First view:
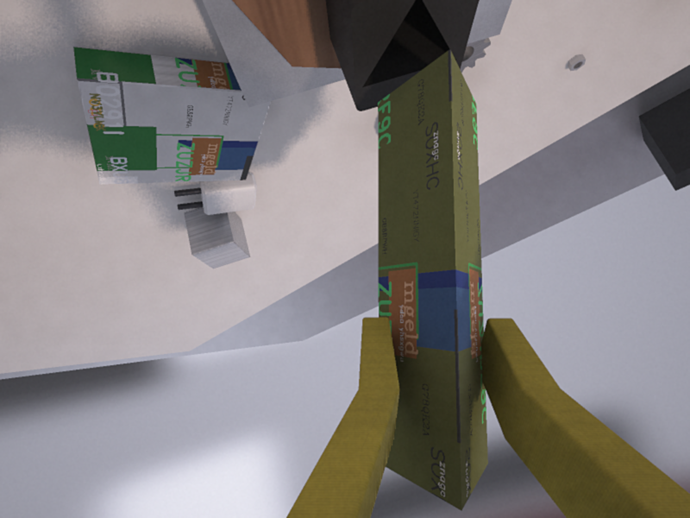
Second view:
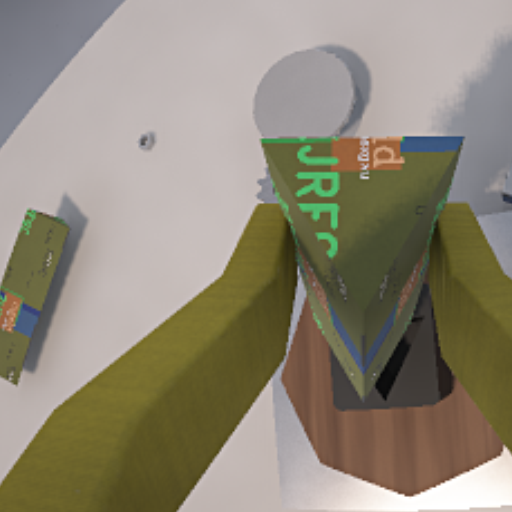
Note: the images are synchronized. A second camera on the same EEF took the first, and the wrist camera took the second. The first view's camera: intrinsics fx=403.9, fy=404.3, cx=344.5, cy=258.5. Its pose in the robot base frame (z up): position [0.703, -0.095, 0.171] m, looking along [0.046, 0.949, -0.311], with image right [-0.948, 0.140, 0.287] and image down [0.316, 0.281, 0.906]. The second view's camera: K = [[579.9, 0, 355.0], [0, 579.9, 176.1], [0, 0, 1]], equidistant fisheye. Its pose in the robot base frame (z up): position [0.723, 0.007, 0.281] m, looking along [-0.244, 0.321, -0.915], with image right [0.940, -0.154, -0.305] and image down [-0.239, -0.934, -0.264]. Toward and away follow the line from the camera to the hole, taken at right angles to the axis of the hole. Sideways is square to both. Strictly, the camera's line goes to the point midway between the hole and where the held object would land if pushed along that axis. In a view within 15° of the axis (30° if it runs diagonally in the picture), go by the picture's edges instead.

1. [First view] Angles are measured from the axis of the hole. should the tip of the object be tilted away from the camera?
yes

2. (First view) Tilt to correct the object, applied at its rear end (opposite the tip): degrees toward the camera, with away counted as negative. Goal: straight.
4°

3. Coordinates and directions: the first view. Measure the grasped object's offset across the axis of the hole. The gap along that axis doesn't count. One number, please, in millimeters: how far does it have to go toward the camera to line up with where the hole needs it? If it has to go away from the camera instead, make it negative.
+2 mm

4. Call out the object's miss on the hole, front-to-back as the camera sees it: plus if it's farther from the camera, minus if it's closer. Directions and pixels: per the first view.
+2 mm

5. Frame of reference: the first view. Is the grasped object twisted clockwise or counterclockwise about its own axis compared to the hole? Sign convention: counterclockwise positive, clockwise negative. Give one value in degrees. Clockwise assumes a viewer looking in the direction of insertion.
-3

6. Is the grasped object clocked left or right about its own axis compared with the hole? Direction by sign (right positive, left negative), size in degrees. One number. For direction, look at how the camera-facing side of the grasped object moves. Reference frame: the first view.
3

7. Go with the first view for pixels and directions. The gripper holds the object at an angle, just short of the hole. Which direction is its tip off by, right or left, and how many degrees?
Right, 21 degrees

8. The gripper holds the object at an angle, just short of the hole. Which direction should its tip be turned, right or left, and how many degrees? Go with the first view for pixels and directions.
Left, 21 degrees

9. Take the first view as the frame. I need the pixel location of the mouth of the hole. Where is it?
(412, 51)

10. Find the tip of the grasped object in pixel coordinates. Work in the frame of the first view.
(433, 87)

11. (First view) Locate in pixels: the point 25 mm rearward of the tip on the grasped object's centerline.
(435, 165)

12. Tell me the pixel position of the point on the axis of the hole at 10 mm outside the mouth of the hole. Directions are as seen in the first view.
(422, 74)

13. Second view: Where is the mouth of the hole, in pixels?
(380, 348)

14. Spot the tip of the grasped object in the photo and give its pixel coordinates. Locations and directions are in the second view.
(363, 346)

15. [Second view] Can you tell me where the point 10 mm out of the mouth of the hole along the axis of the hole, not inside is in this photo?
(373, 348)

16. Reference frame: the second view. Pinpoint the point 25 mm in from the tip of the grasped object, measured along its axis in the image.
(363, 329)

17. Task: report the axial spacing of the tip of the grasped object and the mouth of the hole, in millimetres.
15

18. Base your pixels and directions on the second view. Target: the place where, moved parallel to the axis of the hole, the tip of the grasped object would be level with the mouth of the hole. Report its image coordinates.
(375, 346)

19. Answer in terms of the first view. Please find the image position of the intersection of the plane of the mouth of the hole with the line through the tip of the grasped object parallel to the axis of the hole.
(417, 51)

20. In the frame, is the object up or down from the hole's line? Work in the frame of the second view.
It's up from the line in the frame.
